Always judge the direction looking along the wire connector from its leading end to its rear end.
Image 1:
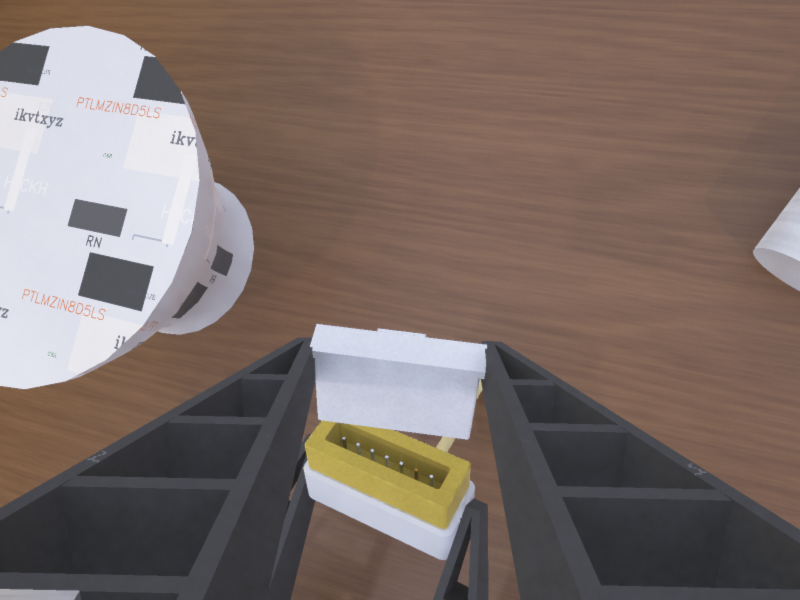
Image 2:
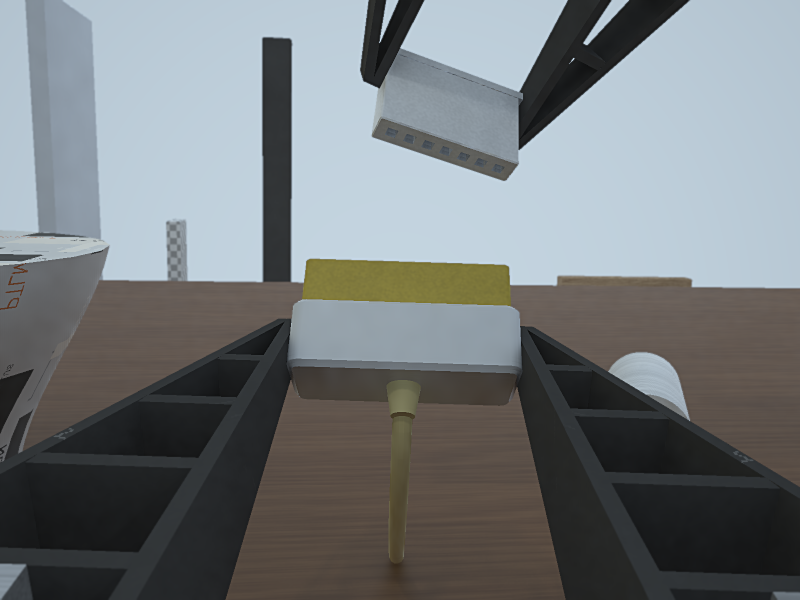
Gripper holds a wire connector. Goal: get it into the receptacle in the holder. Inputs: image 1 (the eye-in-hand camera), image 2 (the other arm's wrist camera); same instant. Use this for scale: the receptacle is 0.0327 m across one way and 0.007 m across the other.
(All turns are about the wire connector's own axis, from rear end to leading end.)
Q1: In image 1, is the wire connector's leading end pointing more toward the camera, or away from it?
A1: away
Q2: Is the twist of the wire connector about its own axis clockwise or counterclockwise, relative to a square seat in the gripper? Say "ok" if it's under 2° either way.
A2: counterclockwise
